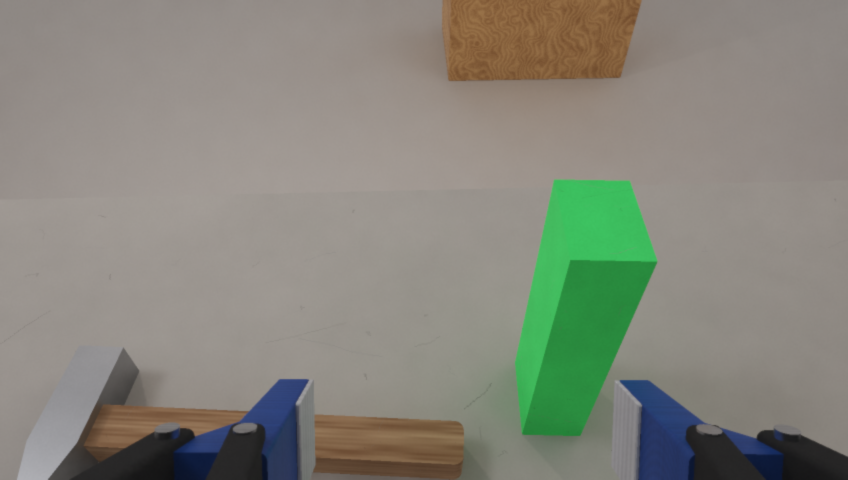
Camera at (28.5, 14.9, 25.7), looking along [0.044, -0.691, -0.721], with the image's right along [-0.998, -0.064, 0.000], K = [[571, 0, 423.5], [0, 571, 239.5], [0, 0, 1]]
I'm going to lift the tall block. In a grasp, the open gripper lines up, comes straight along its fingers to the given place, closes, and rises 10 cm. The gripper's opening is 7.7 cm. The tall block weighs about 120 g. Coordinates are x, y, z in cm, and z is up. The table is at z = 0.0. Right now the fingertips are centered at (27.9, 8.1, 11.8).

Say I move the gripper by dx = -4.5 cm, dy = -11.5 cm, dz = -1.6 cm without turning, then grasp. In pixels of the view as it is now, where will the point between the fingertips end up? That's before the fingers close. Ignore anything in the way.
(574, 185)

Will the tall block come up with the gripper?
Yes.

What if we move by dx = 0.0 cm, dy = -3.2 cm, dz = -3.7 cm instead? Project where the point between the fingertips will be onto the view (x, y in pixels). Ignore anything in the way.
(459, 385)

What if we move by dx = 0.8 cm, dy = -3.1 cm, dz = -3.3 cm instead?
(437, 378)

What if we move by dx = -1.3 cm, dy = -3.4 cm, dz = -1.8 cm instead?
(504, 351)

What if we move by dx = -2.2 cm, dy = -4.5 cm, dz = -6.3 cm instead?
(512, 391)

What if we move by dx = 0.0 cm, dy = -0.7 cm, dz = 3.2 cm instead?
(471, 326)

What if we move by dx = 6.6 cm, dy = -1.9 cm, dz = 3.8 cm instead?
(197, 257)

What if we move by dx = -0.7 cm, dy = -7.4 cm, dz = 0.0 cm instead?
(487, 223)
